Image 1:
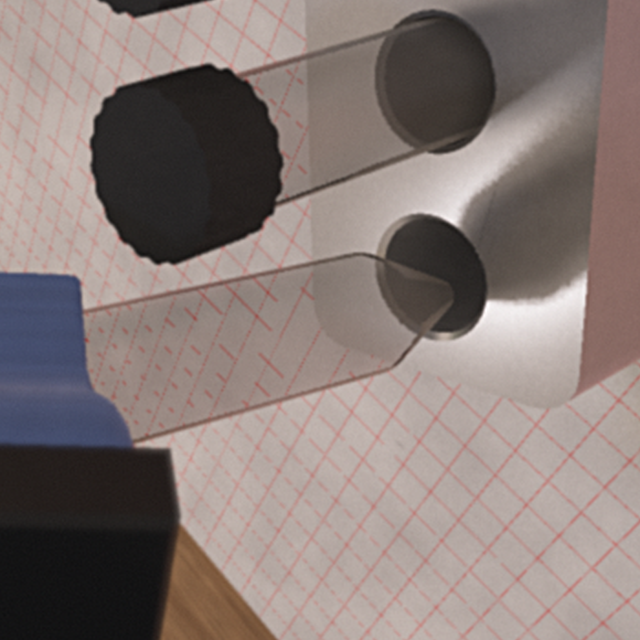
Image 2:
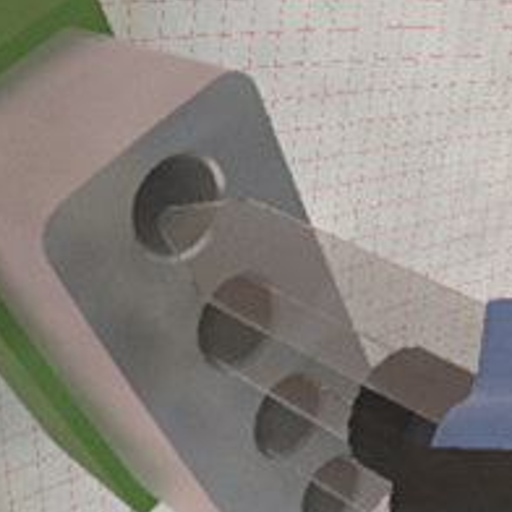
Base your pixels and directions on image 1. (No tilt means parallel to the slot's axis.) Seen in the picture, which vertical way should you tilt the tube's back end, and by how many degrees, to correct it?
Down, 8°

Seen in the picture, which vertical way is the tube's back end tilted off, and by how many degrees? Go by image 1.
Up, 8°

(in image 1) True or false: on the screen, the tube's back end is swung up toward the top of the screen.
True

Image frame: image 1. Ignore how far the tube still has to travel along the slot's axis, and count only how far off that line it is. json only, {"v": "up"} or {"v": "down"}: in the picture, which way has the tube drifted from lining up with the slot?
{"v": "down"}

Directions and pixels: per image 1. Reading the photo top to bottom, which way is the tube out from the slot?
Toward the bottom

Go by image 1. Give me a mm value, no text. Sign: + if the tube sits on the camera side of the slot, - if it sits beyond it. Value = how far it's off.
2.7

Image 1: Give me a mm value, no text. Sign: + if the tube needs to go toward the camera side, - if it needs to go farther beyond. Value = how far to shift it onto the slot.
-2.7
